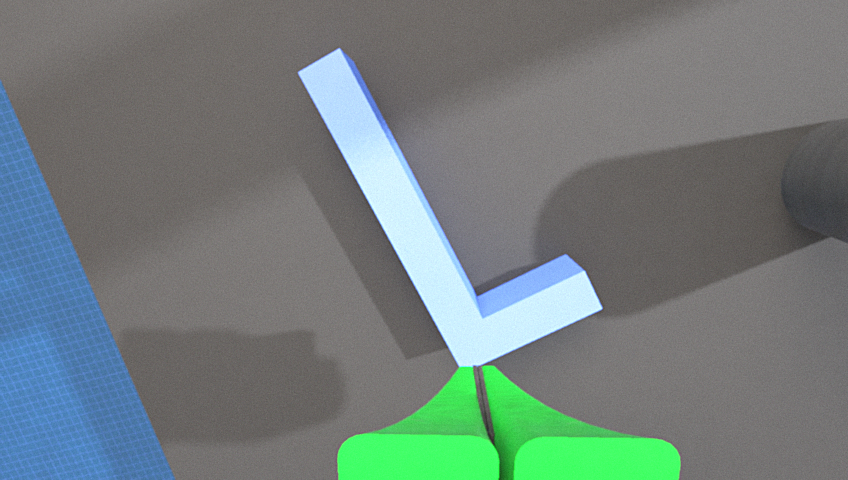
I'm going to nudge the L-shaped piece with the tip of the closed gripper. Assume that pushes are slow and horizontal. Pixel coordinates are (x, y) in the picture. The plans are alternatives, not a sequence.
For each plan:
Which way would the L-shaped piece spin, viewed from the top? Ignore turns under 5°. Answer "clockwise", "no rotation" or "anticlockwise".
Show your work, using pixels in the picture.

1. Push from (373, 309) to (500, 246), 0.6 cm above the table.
Center of mass: (440, 238)
Looking along the push, its line passes 1.5 cm right of the center of mass.
Pushing on the right turns it counterclockwise.
Answer: anticlockwise

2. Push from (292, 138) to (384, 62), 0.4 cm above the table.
Center of mass: (440, 238)
Looking along the push, its line passes 6.3 cm left of the center of mass.
Pushing on the left turns it clockwise.
Answer: clockwise

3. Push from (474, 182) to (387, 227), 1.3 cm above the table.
Center of mass: (440, 238)
Looking along the push, its line passes 1.3 cm right of the center of mass.
Pushing on the right turns it counterclockwise.
Answer: anticlockwise
